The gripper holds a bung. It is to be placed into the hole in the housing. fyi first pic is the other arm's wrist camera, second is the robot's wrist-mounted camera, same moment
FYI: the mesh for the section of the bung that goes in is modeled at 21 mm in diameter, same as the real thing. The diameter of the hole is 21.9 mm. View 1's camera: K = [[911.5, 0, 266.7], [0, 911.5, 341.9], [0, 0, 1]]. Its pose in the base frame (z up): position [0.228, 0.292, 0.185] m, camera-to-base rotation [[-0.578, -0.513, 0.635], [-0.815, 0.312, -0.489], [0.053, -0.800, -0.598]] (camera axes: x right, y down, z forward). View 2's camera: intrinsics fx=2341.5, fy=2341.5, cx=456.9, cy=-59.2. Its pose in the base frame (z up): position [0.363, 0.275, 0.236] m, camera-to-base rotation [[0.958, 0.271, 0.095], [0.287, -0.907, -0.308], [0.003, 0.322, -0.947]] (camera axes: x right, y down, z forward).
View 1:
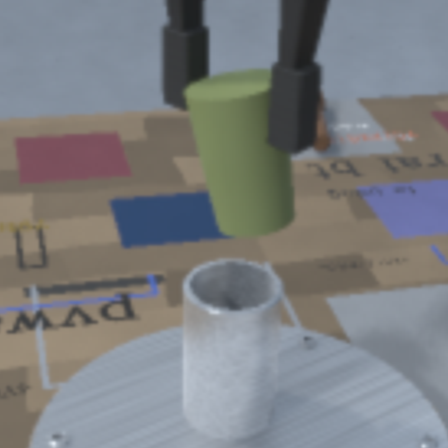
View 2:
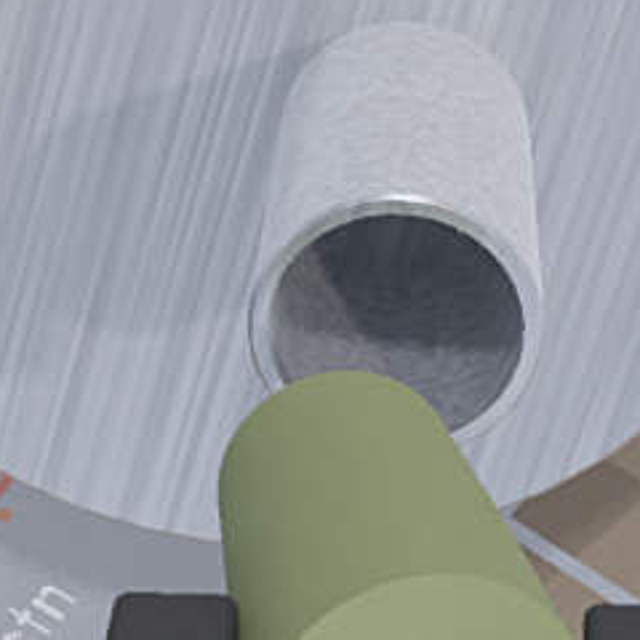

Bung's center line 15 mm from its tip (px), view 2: (372, 582)
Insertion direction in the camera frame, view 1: [-0.05, 0.80, 0.60]
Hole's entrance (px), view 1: (233, 285)
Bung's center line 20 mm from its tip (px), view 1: (243, 140)
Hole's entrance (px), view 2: (395, 331)
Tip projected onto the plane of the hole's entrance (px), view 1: (253, 286)
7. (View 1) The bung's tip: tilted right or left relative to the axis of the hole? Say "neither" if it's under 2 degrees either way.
Right
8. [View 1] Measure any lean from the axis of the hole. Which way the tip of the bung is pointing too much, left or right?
It points too much to the right.
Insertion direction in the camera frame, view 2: [0.00, -0.32, 0.95]
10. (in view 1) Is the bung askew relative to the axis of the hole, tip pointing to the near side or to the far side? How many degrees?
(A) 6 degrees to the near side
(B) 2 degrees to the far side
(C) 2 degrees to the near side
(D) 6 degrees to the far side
A
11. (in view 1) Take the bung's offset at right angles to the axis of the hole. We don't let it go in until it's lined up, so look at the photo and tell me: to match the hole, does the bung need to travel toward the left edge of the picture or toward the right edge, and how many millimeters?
Toward the left edge, 5.0 mm
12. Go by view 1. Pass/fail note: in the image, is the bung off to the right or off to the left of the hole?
Off to the right
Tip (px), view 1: (256, 220)
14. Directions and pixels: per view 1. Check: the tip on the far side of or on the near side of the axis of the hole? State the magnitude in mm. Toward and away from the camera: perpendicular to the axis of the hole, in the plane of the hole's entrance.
0.4 mm to the near side
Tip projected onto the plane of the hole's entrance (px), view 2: (347, 360)
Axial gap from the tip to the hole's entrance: 19.0 mm
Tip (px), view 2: (336, 480)
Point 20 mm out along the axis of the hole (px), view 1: (236, 215)
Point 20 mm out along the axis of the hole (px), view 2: (390, 456)
